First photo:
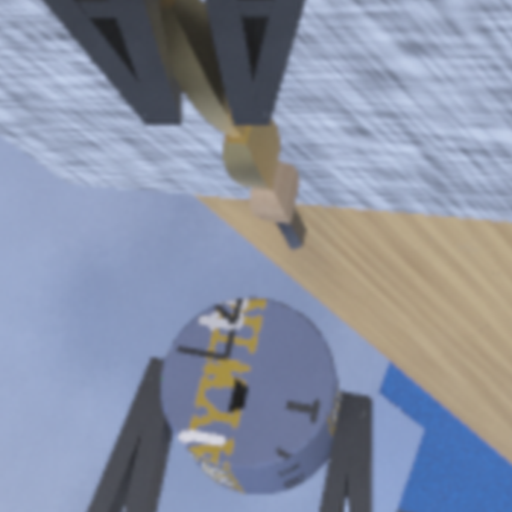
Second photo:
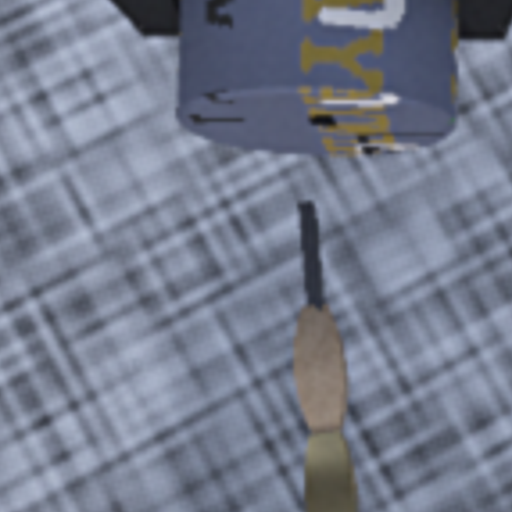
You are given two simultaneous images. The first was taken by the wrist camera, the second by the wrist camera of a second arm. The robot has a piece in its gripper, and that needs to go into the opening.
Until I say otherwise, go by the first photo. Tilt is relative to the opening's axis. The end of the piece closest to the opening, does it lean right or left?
It leans right.
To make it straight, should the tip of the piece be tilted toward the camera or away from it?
The tip should be tilted 3° away from the camera.
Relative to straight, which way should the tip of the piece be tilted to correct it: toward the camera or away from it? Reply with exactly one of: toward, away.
away
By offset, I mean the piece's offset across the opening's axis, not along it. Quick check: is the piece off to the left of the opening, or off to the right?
It's off to the right.
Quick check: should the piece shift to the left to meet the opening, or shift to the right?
It should shift to the left.
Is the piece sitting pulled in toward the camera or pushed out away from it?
Pushed out away from the camera, 19 mm.
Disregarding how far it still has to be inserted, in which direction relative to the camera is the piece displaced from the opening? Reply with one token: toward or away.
away
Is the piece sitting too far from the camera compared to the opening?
Yes
